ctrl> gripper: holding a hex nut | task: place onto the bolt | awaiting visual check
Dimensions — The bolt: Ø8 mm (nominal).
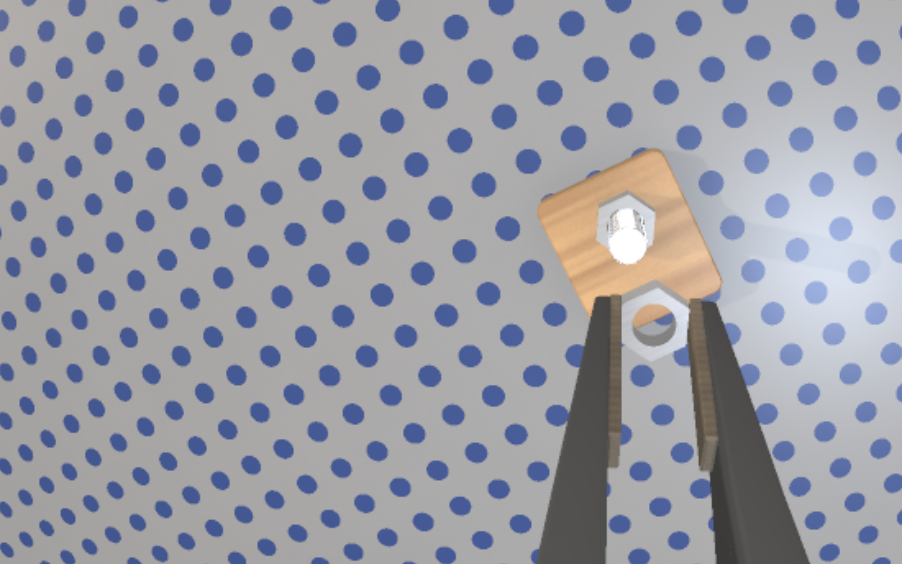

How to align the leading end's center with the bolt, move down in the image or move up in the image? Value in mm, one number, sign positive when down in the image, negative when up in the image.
-12

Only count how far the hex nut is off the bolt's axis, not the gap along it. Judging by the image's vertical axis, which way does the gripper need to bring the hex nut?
Up

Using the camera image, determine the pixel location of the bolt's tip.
(628,245)

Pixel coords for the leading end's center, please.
(652,315)

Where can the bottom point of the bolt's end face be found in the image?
(627,264)

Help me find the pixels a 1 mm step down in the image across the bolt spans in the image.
4.8

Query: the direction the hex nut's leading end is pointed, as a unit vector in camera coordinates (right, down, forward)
[0.04, -0.31, 0.95]

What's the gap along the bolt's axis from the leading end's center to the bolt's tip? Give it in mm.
Can't tell exactly from nearly end-on: roughly 5 to 24 mm. A side view would help.

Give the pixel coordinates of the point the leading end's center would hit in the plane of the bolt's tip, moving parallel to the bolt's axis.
(650,302)

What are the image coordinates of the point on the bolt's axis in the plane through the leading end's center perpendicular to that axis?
(629,256)

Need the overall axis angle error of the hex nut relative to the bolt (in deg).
0.2°
